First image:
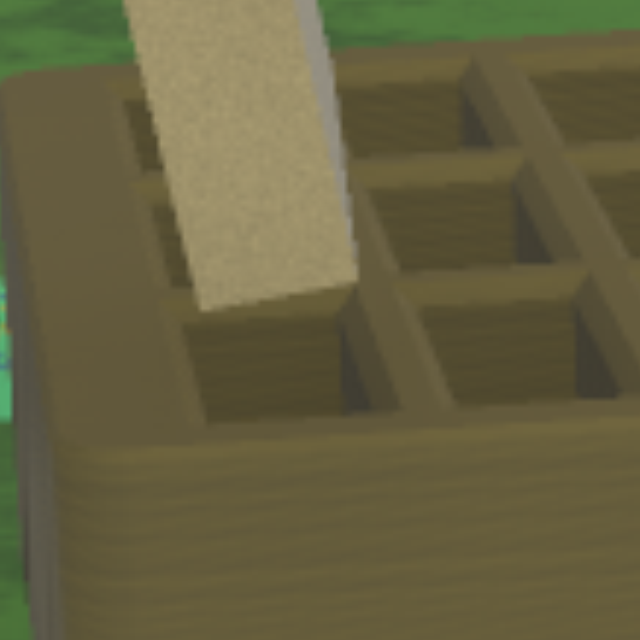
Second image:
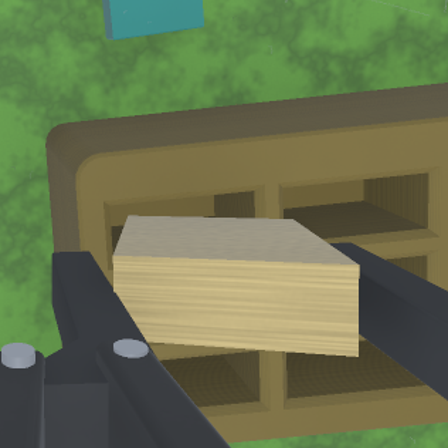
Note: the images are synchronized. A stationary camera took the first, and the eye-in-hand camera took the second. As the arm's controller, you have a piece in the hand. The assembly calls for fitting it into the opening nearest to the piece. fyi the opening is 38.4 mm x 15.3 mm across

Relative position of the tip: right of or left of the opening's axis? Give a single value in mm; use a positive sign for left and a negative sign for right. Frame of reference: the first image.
-0.2

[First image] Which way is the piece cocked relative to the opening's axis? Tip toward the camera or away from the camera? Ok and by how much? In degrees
away, 17°

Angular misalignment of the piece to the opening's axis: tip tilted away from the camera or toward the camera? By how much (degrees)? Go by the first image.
away, 17°

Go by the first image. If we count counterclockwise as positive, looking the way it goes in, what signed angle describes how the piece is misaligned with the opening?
-4°

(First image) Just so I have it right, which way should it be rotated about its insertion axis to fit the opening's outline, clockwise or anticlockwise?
Anticlockwise

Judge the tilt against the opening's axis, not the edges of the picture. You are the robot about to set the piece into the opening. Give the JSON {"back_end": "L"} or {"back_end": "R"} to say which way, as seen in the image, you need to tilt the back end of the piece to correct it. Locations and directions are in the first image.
{"back_end": "R"}

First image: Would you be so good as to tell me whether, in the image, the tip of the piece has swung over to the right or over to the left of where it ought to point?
It has swung 9° over to the right.
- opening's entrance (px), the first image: x=275, y=353
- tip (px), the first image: x=268, y=188
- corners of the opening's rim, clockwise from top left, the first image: x=179, y=302, x=336, y=292, x=378, y=406, x=209, y=417
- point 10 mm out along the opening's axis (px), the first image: x=269, y=249
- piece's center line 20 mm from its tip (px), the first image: x=225, y=5
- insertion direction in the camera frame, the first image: [0.07, 0.98, 0.19]
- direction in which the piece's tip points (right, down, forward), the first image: [0.24, 0.86, 0.45]
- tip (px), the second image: x=208, y=247
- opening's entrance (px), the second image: x=185, y=227
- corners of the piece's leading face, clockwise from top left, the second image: x=128, y=215, x=293, y=219, x=292, y=280, x=128, y=273
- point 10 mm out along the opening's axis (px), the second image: x=198, y=239
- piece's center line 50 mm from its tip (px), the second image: x=225, y=290
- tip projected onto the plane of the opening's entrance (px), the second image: x=186, y=228
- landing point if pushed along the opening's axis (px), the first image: x=277, y=352
